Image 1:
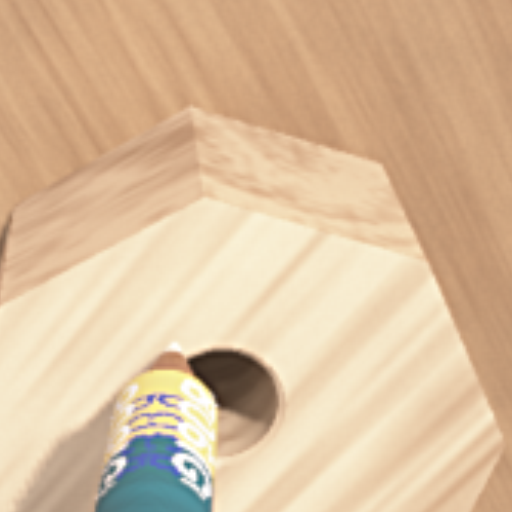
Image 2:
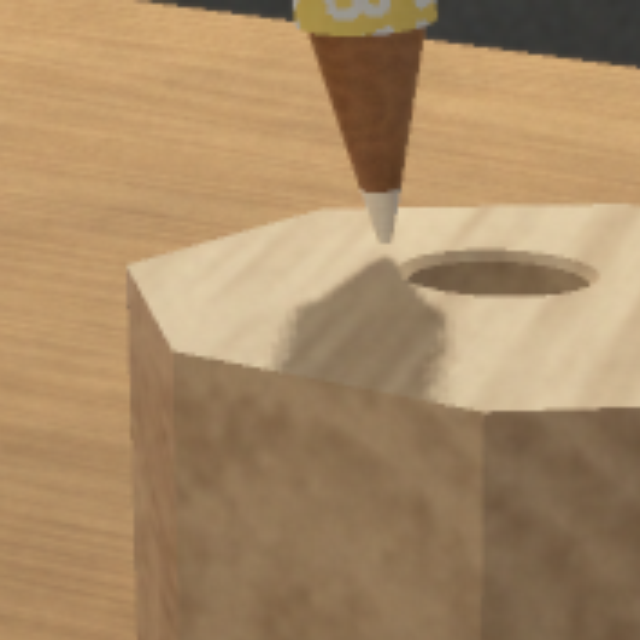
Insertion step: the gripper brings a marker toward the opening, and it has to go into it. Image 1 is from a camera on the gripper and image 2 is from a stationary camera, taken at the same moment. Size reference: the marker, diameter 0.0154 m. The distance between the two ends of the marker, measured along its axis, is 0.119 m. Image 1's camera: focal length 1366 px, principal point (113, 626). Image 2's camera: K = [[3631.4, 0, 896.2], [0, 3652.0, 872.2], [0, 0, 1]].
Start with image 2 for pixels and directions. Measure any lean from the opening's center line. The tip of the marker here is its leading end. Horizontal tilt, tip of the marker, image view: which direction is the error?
Right
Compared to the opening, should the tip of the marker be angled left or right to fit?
Left.
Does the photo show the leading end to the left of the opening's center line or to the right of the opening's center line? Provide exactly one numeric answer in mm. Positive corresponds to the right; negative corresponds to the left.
-13
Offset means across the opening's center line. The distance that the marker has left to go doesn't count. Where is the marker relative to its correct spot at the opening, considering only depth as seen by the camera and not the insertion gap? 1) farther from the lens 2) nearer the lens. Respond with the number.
1
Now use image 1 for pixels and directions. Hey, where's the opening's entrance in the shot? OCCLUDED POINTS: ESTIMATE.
(219, 408)
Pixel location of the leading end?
(174, 347)
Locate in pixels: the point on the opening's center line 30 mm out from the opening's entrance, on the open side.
(231, 503)
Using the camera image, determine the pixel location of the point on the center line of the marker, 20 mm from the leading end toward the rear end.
(167, 403)
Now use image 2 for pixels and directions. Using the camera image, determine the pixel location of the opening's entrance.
(498, 272)
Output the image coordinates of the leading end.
(385, 241)
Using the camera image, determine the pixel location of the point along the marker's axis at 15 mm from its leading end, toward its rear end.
(373, 107)
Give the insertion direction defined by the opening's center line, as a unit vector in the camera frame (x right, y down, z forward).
[-0.05, 0.92, 0.38]
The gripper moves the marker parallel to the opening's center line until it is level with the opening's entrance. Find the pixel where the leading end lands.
(385, 255)
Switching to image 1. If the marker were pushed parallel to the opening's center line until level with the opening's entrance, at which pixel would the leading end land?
(173, 342)
